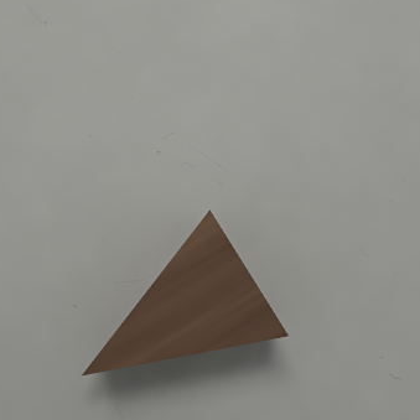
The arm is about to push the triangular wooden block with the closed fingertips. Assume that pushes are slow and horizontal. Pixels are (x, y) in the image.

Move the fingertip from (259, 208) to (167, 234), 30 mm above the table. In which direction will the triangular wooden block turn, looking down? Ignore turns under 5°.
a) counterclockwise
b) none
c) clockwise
a
